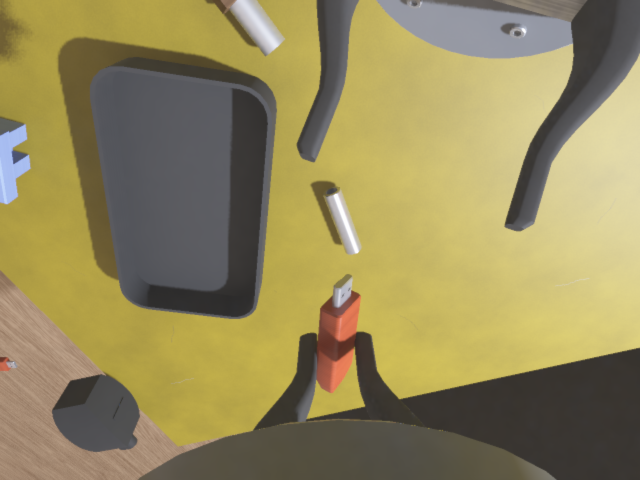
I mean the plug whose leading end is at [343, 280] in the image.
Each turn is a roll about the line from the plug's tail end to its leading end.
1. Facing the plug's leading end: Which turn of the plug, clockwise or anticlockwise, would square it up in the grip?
anticlockwise
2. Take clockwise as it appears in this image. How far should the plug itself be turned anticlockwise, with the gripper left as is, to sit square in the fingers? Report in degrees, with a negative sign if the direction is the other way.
32
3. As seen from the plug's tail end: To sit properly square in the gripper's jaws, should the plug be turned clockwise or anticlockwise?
clockwise
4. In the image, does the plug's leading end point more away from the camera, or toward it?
toward
